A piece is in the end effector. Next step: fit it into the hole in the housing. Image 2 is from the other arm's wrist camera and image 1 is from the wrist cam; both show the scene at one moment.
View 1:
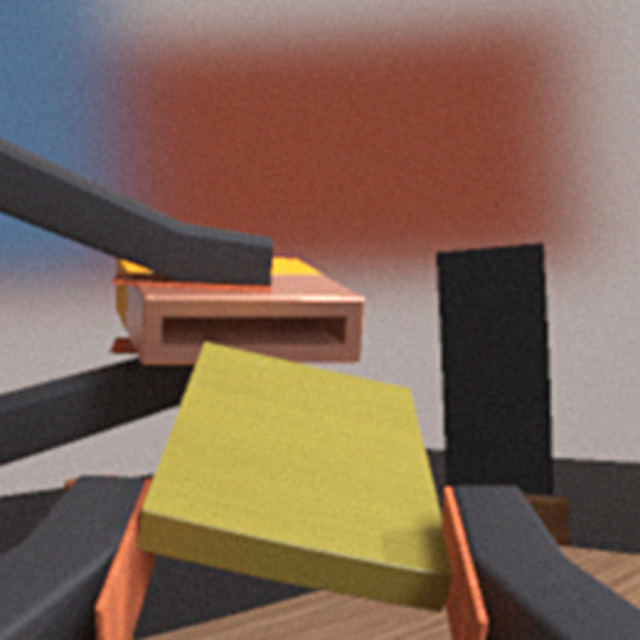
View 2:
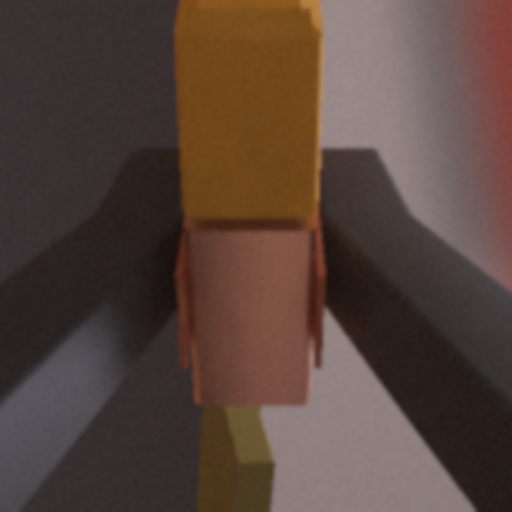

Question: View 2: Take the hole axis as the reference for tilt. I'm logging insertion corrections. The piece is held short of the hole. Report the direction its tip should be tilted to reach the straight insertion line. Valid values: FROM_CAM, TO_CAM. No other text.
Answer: TO_CAM
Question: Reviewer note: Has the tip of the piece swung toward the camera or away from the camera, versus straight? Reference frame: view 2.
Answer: The tip has swung 16.3° away from the camera.
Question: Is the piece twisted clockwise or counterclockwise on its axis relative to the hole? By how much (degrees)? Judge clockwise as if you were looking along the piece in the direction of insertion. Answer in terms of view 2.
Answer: Clockwise, 9.3°
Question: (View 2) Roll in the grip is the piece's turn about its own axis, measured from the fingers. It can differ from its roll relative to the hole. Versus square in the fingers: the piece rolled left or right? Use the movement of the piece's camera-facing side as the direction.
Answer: Right
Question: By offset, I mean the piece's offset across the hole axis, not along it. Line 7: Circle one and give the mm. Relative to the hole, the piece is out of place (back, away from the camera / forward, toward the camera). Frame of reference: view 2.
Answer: Back, away from the camera, 2.5 mm
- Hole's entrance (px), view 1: (255, 331)
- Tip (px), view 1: (304, 379)
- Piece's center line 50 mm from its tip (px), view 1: (297, 517)
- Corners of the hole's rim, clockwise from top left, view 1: (162, 315), (346, 316), (344, 345), (161, 346)
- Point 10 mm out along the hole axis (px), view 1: (268, 344)
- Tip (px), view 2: (237, 394)
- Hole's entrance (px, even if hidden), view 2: (253, 283)
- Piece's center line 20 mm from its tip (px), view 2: (229, 501)
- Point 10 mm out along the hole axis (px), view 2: (254, 338)
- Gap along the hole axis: 24.2 mm
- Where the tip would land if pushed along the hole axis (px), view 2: (234, 270)
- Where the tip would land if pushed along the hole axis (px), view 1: (268, 344)
